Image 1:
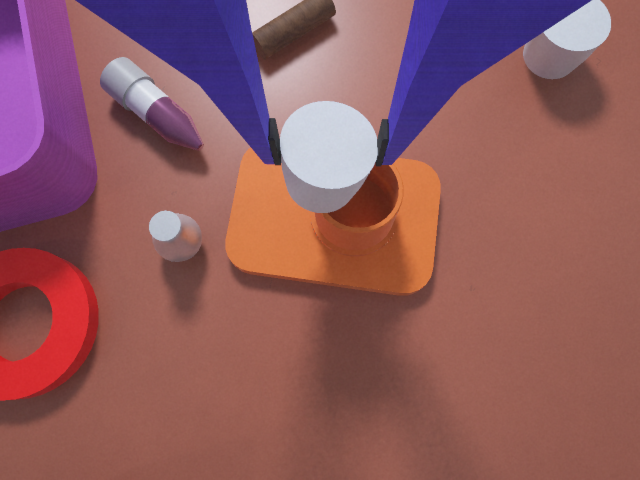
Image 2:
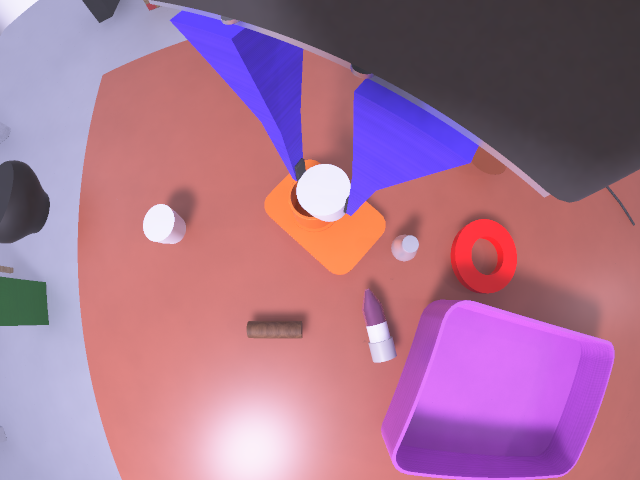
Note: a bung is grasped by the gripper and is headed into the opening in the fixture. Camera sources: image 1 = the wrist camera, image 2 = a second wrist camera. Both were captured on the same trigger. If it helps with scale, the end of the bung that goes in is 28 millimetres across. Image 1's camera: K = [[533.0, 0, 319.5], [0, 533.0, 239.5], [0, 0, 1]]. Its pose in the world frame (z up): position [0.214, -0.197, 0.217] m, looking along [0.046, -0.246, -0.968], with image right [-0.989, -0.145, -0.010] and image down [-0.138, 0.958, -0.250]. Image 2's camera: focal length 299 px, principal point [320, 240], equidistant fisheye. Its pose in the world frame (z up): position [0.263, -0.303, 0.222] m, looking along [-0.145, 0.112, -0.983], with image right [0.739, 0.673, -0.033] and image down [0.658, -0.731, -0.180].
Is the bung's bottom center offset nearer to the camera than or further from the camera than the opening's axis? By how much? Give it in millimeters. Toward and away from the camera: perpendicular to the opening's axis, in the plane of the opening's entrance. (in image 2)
Nearer, 9 mm

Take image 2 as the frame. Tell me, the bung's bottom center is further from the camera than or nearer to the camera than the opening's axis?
Nearer

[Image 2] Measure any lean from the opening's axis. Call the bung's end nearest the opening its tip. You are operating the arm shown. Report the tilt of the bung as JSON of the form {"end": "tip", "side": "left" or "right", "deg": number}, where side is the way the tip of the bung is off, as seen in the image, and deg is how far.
{"end": "tip", "side": "right", "deg": 8}

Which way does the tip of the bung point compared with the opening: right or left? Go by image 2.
Right

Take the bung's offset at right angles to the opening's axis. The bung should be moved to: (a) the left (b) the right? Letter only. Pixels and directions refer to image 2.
a

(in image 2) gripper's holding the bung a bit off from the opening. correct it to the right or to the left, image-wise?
to the left
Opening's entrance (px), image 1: [358, 189]
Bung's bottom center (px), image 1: [320, 180]
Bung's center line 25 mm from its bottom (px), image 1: [329, 144]
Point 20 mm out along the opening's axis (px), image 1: [362, 167]
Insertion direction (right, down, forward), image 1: [0.01, 0.25, 0.97]
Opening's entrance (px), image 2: [312, 195]
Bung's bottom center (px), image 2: [329, 202]
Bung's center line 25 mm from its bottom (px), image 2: [323, 189]
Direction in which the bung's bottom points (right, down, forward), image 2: [0.17, 0.17, 0.97]
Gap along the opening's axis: 9 mm
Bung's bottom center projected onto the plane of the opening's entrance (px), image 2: [329, 206]
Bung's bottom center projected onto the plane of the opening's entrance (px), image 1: [320, 189]

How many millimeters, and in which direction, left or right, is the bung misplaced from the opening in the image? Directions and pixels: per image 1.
14 mm, left

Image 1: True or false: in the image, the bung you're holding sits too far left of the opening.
True
